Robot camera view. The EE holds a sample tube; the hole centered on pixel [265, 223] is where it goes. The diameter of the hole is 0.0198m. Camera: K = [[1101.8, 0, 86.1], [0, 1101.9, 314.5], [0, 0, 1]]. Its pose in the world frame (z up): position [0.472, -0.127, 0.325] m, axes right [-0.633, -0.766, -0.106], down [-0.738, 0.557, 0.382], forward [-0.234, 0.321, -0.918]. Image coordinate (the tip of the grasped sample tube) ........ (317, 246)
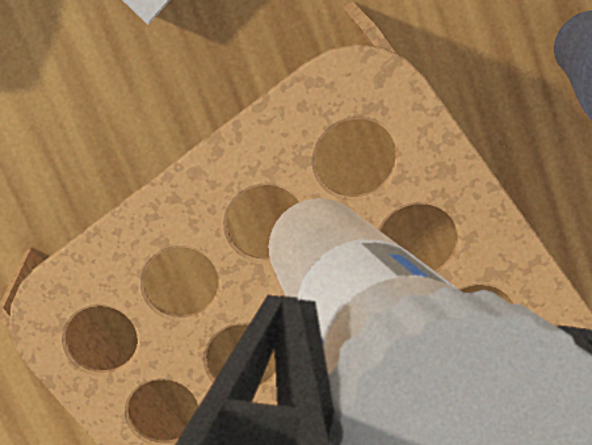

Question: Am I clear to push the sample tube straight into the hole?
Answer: No. Tilt the sample tube's tail end 3.2° to the left and 10.7° away from the viewer, pivoting on its tip. Move the sample tube 10 mm to the left and 17 mm away from the viewer. Then guide it straight in.

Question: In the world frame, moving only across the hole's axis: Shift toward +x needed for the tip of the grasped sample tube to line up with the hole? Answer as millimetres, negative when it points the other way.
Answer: -11

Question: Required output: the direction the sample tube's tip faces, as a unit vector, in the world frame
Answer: [-0.14, 0.13, -0.98]

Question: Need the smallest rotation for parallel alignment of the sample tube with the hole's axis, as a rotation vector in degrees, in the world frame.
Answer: [-7, -8, 0]

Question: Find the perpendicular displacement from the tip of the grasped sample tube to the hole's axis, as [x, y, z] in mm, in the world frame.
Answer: [-11.3, 16.2, 0.0]

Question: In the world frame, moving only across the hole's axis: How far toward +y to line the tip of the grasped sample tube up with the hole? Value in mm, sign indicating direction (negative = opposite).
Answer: +16
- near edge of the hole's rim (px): (258, 187)
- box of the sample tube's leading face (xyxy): [273, 202, 361, 289]
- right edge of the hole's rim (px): (304, 215)
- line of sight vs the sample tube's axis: 10.0°
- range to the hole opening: 28.5 cm
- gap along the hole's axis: 73 mm
